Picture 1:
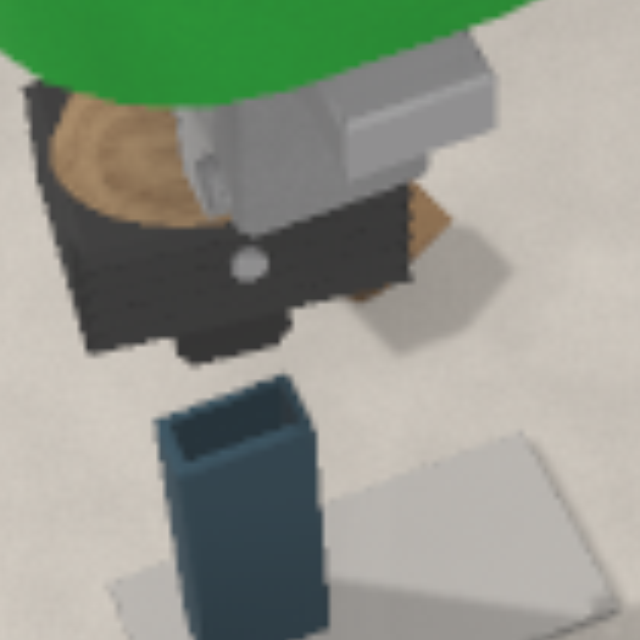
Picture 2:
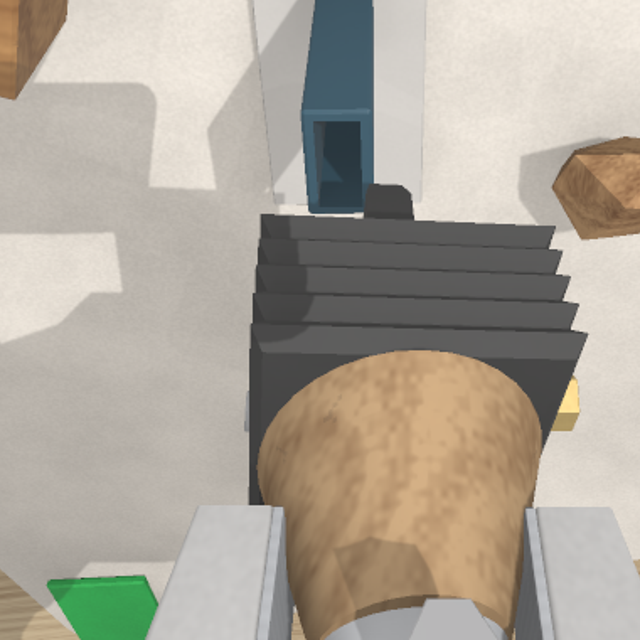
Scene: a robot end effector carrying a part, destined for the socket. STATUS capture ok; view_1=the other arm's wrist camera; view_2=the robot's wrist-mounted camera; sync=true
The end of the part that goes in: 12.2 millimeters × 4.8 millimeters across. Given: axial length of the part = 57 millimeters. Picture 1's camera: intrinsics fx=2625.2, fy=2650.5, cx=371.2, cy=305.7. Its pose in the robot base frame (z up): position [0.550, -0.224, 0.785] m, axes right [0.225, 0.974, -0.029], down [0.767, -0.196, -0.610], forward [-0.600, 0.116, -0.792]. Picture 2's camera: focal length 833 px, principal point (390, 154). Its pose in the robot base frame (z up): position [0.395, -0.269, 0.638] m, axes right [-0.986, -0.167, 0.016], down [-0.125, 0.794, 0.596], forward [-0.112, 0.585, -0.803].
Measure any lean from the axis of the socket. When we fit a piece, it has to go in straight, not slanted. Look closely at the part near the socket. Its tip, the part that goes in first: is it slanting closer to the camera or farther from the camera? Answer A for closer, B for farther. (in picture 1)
A
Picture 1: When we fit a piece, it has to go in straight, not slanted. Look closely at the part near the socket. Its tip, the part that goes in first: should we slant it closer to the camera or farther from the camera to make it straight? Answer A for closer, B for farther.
B
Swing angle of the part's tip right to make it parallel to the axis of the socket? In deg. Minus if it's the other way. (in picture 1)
1
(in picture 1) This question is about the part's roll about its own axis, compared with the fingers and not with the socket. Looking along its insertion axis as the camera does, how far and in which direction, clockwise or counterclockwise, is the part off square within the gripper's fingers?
It's 6° clockwise off square in the fingers.
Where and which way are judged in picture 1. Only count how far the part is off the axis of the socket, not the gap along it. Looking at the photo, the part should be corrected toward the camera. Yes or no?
Yes
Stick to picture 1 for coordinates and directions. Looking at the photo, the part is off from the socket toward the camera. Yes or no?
No
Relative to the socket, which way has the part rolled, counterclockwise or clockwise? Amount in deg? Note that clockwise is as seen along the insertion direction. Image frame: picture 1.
Clockwise, 6 degrees
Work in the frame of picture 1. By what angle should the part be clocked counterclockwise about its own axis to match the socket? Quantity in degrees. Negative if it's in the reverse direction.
6
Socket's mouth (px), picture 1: (233, 422)
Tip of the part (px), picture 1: (230, 344)
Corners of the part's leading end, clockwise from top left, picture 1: (184, 341), (267, 321), (276, 346), (192, 366)
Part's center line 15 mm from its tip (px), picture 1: (222, 247)
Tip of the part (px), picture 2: (381, 214)
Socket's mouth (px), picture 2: (338, 165)
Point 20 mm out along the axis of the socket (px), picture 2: (331, 288)
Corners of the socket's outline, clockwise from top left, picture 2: (312, 121), (360, 121), (362, 206), (318, 207)
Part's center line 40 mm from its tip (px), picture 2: (406, 569)
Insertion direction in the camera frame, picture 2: [-0.02, -0.60, 0.80]
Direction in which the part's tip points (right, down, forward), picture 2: [-0.06, -0.62, 0.78]
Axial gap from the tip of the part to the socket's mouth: 7 mm
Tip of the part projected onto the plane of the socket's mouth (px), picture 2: (381, 178)
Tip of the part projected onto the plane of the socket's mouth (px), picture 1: (234, 380)
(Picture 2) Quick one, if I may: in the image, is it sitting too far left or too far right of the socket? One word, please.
right
